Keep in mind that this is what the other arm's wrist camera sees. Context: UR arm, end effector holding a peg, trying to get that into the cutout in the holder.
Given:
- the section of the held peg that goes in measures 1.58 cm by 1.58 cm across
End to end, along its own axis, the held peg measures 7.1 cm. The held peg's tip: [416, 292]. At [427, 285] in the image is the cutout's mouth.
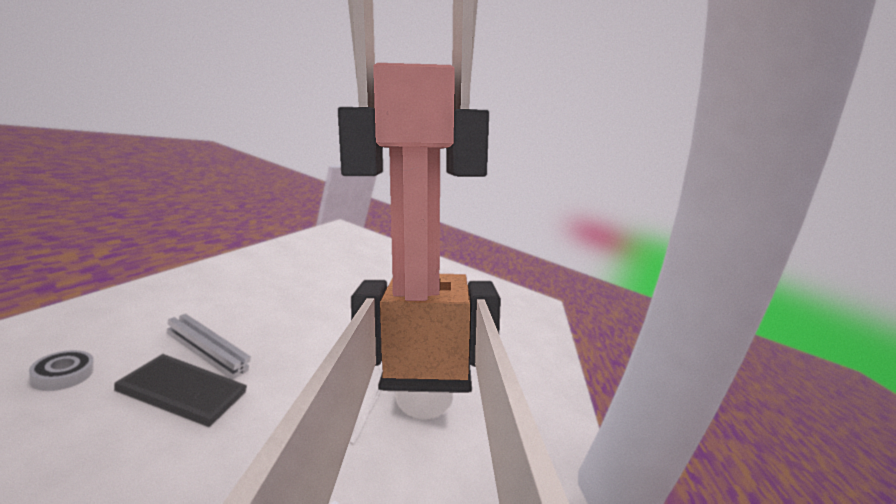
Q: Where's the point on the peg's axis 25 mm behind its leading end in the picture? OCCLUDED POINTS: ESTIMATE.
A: [415, 222]

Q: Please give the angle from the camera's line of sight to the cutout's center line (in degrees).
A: 69

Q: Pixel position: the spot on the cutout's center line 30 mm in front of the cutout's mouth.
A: [427, 208]

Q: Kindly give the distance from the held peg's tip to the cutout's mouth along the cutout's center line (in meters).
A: 0.002

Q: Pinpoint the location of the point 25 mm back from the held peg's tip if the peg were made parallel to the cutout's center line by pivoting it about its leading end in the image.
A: [415, 222]

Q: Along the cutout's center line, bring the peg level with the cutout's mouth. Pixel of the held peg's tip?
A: [416, 298]

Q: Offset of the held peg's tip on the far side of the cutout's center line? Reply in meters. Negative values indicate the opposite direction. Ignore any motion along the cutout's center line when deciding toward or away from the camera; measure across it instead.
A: -0.013

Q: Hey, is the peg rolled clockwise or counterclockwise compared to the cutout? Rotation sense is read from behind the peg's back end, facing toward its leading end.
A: counterclockwise

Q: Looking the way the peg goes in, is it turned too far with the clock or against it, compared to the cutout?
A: Against it

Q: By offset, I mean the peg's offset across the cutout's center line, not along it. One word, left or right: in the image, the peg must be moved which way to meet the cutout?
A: right

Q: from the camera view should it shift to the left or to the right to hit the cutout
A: to the right
